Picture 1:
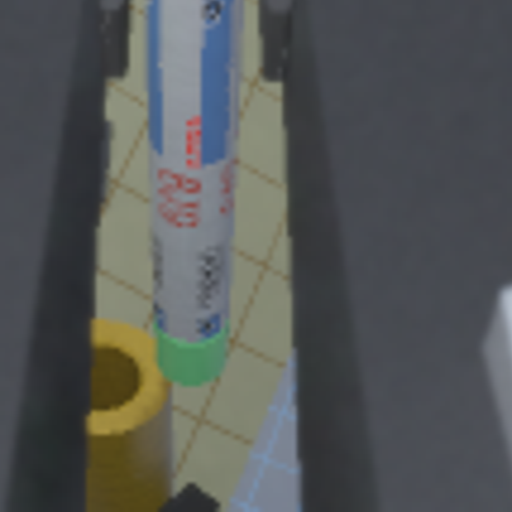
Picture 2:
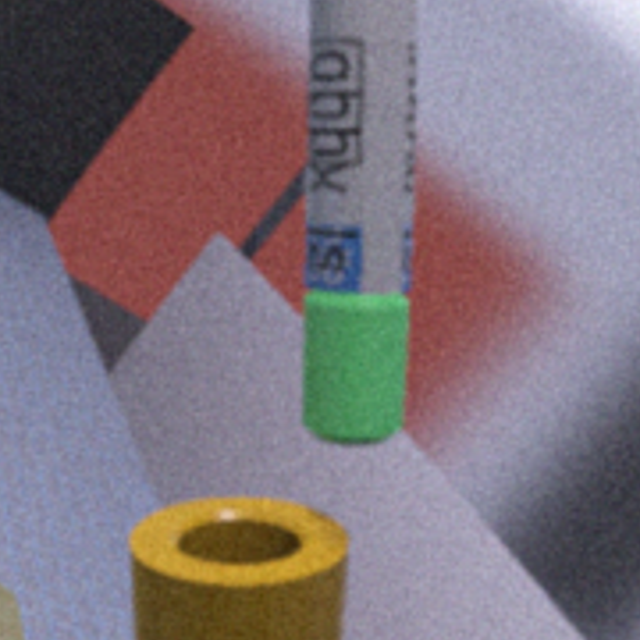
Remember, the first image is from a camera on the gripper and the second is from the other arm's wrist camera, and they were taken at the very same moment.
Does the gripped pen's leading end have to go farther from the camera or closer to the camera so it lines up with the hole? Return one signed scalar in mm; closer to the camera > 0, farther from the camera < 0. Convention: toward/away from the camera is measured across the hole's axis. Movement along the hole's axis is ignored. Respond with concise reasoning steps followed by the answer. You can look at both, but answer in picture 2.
Picture 2: leading end at [351, 435], hole at [239, 535]
Picture 1: leading end at [191, 361], hole at [100, 375]
Let g be the gap along the axis, d the offset away from picture 2's camera, and s the offset to the right in picture 2
s ≈ 8.5 mm
In picture 2 it looks 8.0 mm out along the axis: 0.92 g + 0.39 d - 0.03 s = 8.0
In picture 1 it looks 10.3 mm across the axis (right is positive): 0.76 d + 0.64 s = 10.3
Solving: g = 6.3 mm, d = 6.4 mm
Final answer: 6.4
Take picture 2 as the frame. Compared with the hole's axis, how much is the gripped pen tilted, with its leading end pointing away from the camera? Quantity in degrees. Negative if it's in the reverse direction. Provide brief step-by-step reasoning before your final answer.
If it were straight, the gripped pen would be seen about 73° from end-on
It's seen about 73° from end-on
Its back end leans 73 - 73 = 0°
Final answer: 0
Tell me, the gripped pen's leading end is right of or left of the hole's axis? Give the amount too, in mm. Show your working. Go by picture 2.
Leading end at [351, 435], hole at [239, 535]
Gap along the axis ≈ 6.3 mm
Pushed straight in, it lands at [348, 508]
Its miss has a component of 107.9 px right
Scale that way ≈ 12.7 px/mm
Offset = 107.9 / 12.7 = 8.5 mm
Final answer: right, 8.5 mm
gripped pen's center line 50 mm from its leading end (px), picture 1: [193, 95]
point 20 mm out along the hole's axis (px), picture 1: [91, 293]
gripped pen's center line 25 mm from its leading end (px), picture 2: [362, 115]
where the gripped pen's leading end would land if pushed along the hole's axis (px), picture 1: [191, 384]
